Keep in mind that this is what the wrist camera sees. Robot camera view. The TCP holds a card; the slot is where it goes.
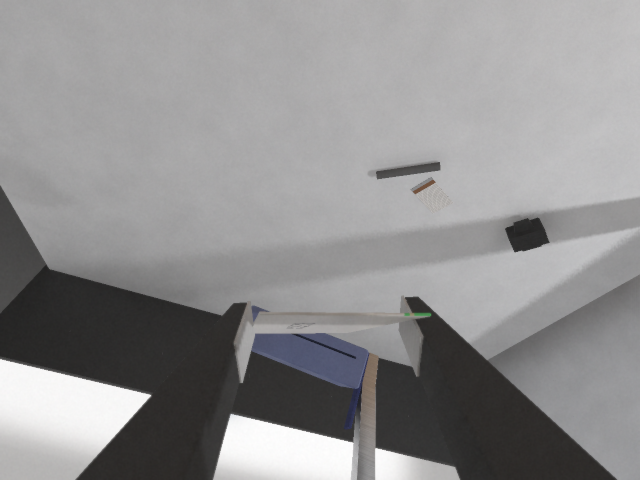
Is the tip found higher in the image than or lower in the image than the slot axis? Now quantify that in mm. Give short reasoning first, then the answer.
Tip at [299, 332], slot at [311, 340]
Gap along the axis ≈ 9.2 mm
Pushed straight in, it lands at [299, 334]
Its miss has a component of 5.7 px up in the image
Scale that way ≈ 1.83 px/mm
Offset = 5.7 / 1.83 = 3.1 mm
Final answer: Higher, 3.1 mm
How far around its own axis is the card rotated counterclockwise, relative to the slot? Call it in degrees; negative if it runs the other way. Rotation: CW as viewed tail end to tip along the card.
22
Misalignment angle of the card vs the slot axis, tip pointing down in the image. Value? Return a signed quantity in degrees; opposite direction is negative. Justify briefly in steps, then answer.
Tip at [299, 332]
50 mm back along its center line: [321, 324]
If it were straight, that would be at [305, 317]
The difference has a component of 6.9 px down in the image
At about 2.54 px/mm, that's 6.9 / 2.54 = 2.7 mm
Its tail end leans asin(2.7 / 50) = 3° that way, so its tip points up in the image
Final answer: -3
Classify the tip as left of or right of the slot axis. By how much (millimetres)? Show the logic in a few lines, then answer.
Tip at [299, 332], slot at [311, 340]
Gap along the axis ≈ 9.2 mm
Pushed straight in, it lands at [299, 334]
Its miss has a component of 12.1 px left
Scale that way ≈ 1.76 px/mm
Offset = 12.1 / 1.76 = 6.9 mm
Final answer: Left, 6.9 mm
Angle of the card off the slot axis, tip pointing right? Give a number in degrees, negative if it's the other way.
-8
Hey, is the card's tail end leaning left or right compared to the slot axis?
Right
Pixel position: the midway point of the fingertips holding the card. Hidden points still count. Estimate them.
[326, 315]
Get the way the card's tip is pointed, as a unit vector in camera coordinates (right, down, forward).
[-0.24, 0.33, 0.91]
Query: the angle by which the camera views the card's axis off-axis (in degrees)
11°
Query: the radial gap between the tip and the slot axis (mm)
7.6 mm
